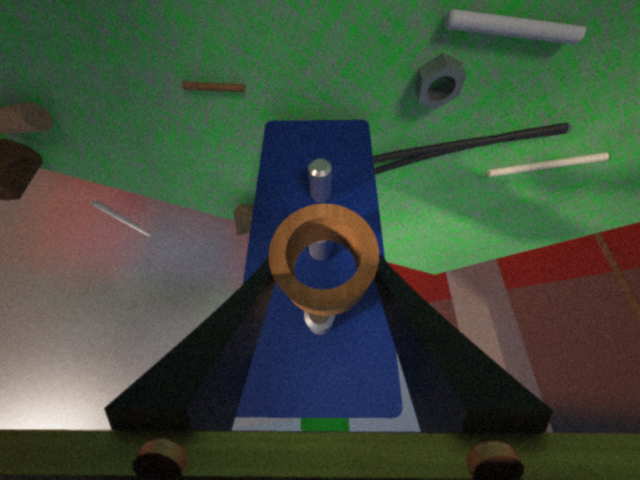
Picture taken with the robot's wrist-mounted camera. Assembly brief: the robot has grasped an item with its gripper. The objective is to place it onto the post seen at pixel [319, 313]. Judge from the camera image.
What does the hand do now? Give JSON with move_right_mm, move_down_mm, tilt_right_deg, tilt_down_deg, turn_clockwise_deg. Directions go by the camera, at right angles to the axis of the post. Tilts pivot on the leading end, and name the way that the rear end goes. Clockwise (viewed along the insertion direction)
{"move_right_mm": -2.5, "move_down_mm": 14.5, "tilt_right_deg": 2, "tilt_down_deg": -1, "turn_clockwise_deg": 0}
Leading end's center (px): [325, 269]
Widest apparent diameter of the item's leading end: 89 px
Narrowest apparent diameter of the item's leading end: 86 px
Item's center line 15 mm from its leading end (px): [323, 256]
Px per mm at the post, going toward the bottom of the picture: 2.6
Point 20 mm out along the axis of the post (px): [318, 304]
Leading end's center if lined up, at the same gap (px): [318, 308]
